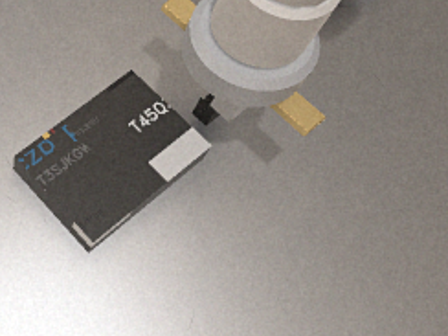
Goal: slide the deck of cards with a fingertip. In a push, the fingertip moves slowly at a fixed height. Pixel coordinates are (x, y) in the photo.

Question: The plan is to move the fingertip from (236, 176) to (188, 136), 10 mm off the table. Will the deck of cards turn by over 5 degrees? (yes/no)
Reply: yes
